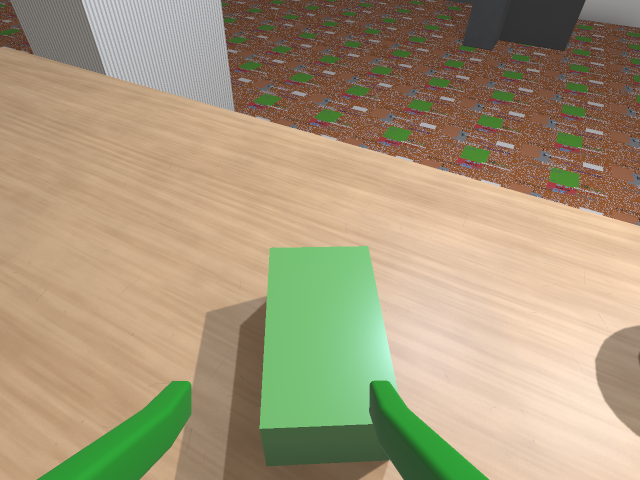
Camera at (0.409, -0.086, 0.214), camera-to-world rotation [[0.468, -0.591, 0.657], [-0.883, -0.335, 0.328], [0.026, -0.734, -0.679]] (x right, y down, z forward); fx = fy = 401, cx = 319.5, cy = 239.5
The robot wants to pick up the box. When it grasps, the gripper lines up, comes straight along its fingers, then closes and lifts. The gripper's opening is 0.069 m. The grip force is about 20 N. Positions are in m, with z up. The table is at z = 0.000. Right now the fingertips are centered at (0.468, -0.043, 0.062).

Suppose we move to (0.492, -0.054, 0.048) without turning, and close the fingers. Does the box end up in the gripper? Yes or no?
No

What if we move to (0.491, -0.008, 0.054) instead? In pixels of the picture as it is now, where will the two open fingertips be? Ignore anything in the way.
(171, 329) and (319, 330)

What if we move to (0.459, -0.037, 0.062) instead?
(162, 412) and (345, 411)

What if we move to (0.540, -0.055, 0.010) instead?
(309, 344) and (426, 344)
